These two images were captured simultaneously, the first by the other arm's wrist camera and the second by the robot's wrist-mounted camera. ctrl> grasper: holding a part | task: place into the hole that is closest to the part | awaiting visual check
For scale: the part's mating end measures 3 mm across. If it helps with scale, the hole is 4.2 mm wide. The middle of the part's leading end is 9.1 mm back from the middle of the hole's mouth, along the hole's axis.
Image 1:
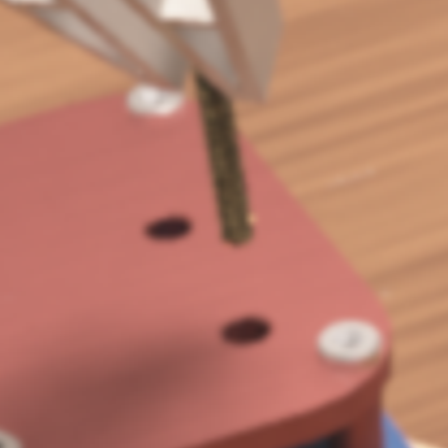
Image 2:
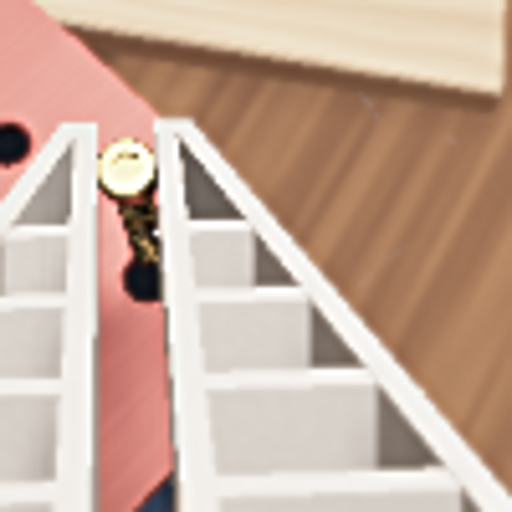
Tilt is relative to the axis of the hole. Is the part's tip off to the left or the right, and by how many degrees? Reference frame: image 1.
The right, 4°
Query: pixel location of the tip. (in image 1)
(238, 238)
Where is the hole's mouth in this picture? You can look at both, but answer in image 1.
(246, 329)
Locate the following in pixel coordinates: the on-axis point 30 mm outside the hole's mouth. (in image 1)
(218, 14)
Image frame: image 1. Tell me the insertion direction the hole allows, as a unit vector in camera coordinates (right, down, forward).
[0.10, 0.77, 0.63]
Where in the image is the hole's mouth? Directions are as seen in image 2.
(147, 278)
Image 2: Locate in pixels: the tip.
(147, 249)
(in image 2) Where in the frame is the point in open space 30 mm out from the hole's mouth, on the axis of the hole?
(147, 169)
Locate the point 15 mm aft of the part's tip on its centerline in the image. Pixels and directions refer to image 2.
(133, 193)
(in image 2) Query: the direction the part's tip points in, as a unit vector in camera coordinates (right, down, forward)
[0.07, 0.45, 0.89]
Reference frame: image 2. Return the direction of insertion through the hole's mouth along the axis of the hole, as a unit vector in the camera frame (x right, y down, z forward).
[0.00, 0.46, 0.89]
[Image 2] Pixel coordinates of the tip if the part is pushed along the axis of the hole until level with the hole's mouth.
(147, 278)
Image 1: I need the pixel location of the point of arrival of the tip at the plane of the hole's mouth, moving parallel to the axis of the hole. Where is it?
(246, 329)
